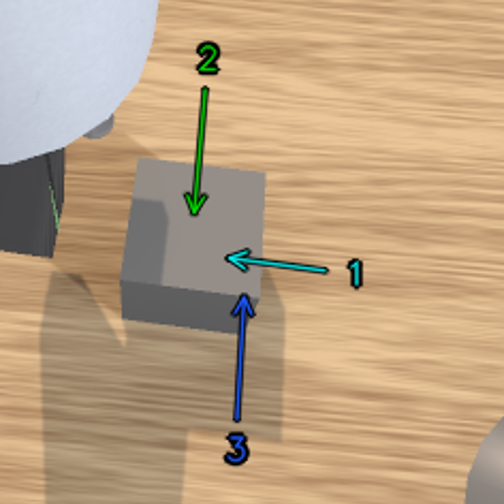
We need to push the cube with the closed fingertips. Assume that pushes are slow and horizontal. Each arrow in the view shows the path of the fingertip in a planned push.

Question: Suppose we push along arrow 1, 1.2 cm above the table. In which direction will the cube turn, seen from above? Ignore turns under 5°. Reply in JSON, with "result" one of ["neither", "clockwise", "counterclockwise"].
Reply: {"result": "neither"}
